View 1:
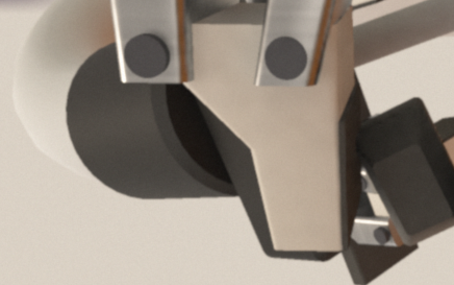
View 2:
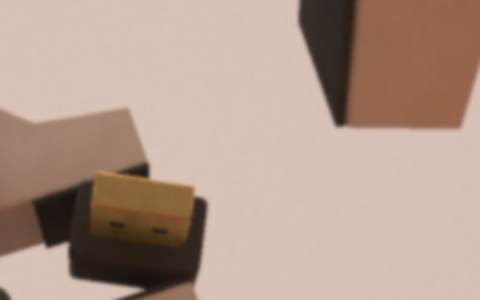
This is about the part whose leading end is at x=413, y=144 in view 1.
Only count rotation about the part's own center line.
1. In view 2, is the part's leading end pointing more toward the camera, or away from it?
toward
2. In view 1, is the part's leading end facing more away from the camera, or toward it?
away
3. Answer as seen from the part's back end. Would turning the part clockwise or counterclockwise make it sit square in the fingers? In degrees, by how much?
26.8° clockwise
